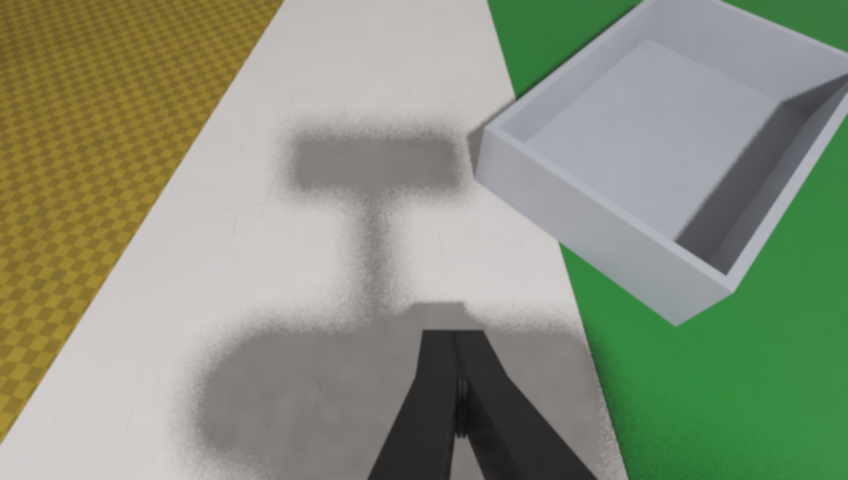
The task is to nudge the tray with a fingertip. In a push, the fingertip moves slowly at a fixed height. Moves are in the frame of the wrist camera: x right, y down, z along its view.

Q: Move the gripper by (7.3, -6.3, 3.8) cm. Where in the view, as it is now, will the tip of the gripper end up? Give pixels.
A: (623, 175)

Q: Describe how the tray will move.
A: It slides along with almost no turn.

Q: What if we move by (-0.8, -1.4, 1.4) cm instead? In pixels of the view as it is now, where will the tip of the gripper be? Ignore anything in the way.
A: (426, 303)
